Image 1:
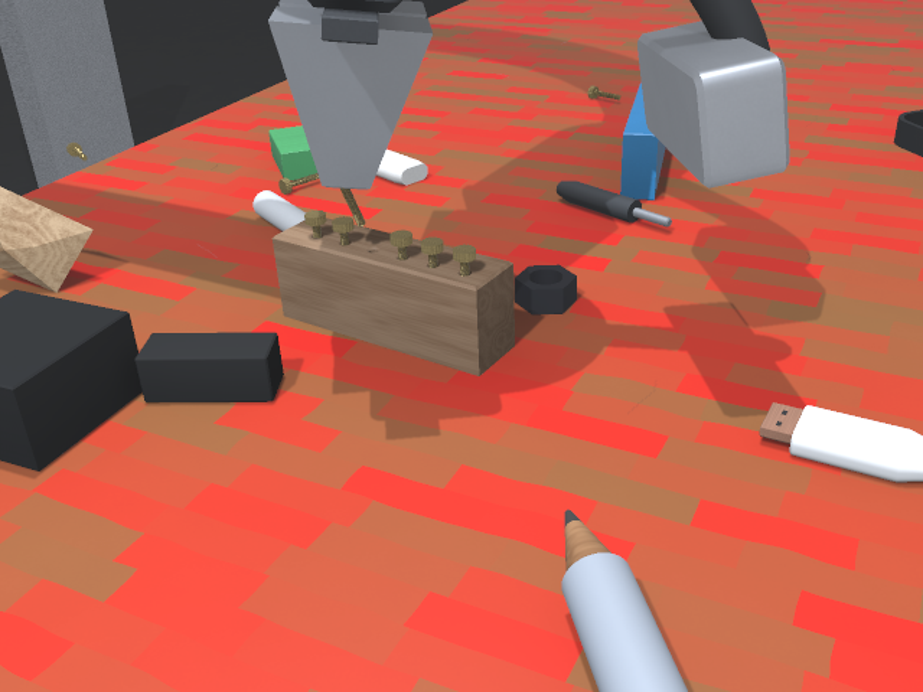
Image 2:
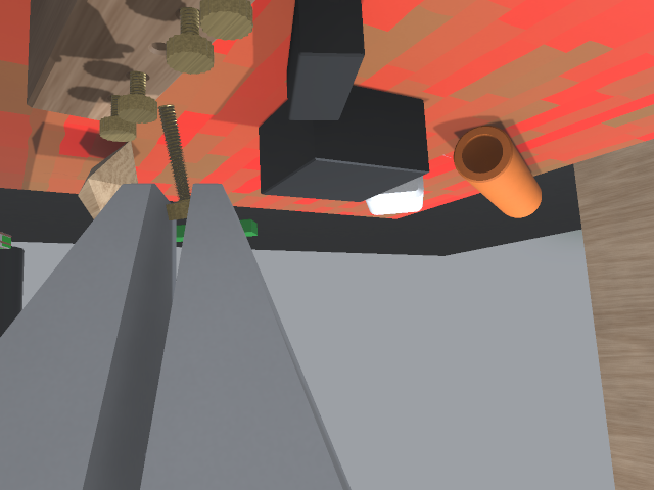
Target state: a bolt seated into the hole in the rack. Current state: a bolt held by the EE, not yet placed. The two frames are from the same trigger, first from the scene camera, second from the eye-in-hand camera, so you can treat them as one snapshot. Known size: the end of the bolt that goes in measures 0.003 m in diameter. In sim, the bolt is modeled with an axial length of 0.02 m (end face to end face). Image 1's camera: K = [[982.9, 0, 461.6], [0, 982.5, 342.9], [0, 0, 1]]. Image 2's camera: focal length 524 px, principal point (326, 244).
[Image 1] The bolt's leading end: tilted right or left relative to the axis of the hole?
right
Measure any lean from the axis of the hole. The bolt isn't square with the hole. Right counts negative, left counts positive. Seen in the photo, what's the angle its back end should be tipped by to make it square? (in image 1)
-17°
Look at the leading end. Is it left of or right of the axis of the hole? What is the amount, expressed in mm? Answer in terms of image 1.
left, 2.9 mm
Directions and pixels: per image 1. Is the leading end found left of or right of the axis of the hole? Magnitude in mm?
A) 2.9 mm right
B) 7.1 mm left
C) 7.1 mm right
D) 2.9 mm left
D
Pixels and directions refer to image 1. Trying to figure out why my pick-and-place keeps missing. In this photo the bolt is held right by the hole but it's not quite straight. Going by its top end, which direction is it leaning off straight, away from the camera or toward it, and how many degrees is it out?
Toward the camera, 6°
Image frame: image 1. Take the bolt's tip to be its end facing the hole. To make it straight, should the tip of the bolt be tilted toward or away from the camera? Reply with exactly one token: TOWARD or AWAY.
TOWARD
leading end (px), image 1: (361, 224)
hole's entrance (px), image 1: (373, 250)
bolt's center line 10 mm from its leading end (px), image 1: (349, 199)
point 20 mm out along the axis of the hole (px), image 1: (368, 193)
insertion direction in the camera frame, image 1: [0.04, 0.87, 0.50]
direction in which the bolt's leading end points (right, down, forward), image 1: [0.32, 0.74, 0.59]
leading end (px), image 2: (165, 106)
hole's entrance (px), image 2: (161, 49)
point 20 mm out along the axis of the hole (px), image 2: (161, 158)
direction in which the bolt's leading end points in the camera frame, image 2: [-0.16, -0.98, -0.15]
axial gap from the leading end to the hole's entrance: 9.3 mm
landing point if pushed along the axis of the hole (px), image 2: (165, 57)
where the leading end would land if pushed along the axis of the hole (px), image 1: (364, 250)
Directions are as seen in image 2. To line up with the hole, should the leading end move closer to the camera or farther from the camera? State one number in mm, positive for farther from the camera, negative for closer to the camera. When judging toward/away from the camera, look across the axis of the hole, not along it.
-2.9
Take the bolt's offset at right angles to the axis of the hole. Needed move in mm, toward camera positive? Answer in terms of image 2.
2.9 mm
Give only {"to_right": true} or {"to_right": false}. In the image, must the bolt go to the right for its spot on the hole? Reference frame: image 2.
{"to_right": false}
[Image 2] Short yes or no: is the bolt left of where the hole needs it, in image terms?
No
